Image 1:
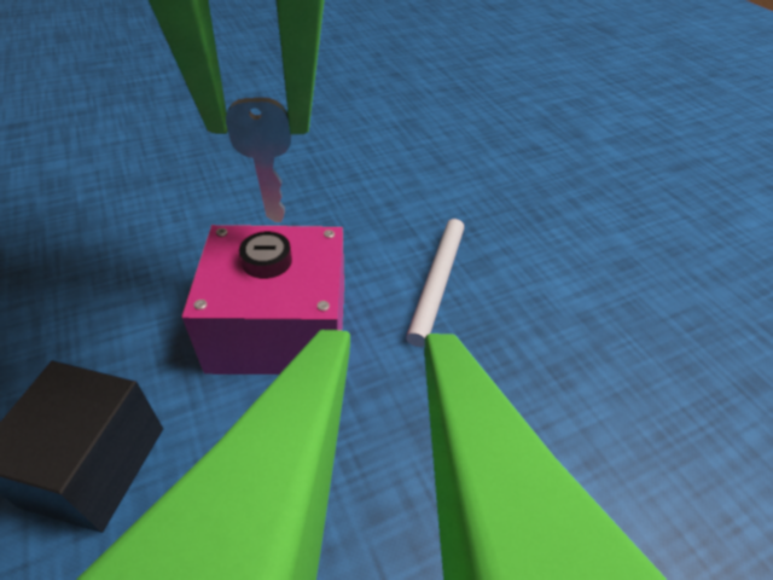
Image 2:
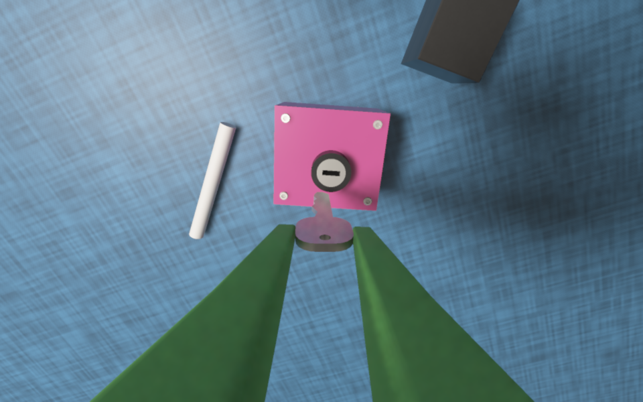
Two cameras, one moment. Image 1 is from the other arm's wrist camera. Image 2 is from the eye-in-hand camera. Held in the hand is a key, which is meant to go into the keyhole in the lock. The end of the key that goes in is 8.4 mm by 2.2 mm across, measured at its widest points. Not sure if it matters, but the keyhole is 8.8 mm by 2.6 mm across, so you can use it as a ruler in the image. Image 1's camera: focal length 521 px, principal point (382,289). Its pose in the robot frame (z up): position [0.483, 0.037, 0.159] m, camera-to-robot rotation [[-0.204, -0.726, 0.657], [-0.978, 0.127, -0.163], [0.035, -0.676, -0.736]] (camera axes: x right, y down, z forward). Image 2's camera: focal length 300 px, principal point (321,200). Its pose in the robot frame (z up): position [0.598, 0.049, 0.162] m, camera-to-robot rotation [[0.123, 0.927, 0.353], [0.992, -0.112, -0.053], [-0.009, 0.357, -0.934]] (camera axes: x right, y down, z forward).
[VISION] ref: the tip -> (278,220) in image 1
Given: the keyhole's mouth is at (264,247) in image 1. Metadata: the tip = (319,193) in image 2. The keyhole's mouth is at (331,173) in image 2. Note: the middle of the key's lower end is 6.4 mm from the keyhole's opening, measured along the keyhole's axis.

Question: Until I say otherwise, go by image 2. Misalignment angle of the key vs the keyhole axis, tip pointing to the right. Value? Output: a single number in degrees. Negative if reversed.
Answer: -3

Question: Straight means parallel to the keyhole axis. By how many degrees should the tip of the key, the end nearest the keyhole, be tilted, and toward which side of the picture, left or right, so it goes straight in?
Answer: 3° to the right

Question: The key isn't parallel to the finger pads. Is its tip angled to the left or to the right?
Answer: left

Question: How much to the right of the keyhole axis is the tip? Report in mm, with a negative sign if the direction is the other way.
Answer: -5.8

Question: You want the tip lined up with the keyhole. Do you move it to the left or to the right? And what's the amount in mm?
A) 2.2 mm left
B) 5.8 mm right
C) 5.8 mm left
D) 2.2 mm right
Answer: B

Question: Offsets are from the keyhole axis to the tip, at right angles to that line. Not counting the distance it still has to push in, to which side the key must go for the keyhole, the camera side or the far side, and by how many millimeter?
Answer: To the camera side, 8.6 mm.

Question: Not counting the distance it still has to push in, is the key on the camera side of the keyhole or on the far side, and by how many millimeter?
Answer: On the far side, 8.6 mm.

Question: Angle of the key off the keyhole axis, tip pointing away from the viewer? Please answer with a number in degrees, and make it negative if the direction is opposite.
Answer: -1

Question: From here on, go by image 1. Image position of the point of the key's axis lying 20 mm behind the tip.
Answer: (269,177)

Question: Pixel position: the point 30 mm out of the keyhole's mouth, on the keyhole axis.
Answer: (253,184)

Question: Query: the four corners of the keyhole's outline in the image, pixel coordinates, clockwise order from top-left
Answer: (254,245), (276,245), (275,250), (252,249)

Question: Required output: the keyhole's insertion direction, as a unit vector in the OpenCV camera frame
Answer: [-0.03, 0.68, 0.74]

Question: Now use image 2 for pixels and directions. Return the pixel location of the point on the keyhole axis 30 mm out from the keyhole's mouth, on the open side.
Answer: (332,193)

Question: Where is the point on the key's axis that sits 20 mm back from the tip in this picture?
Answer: (321,210)

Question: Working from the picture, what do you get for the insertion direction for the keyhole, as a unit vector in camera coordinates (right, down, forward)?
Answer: [0.01, -0.36, 0.93]

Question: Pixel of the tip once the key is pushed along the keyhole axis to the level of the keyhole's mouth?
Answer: (319,189)

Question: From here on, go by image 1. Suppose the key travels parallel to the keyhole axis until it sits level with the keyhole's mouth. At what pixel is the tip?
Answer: (280,232)
